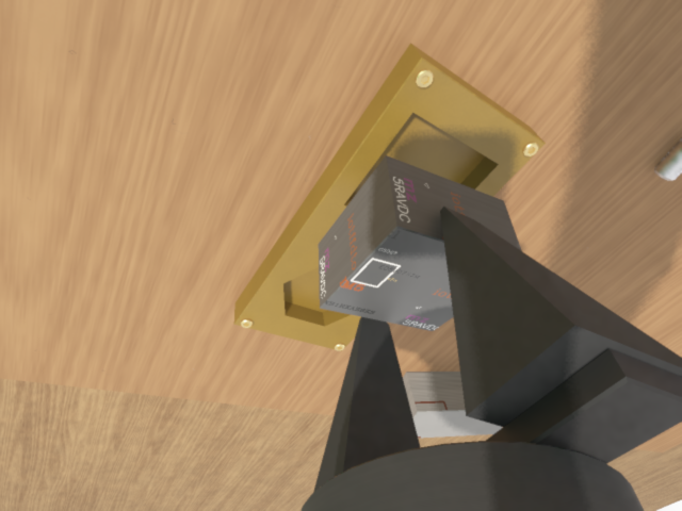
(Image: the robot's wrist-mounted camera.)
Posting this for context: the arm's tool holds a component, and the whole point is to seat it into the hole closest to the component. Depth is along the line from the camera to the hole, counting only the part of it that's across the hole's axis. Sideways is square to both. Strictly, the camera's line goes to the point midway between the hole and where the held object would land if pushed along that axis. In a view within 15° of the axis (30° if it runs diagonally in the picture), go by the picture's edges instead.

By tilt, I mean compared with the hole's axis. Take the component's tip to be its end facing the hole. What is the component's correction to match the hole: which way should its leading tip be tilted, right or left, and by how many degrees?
Left, 9 degrees
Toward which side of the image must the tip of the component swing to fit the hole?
Left
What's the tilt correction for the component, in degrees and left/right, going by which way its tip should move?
9° left
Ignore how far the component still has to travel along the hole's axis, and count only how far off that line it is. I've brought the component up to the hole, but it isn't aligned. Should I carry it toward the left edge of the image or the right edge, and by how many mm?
The right edge, 11.8 mm
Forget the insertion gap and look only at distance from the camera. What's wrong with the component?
Too close to the camera.
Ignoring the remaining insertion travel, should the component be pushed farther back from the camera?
Yes.
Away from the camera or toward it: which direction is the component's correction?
Away from the camera.
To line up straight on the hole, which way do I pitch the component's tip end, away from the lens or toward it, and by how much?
Away from the lens, 8°
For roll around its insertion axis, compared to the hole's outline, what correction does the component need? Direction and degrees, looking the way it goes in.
Clockwise 6°
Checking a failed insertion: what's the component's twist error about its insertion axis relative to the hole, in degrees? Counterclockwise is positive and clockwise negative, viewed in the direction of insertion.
6°
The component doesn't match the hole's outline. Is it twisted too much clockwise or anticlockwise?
anticlockwise
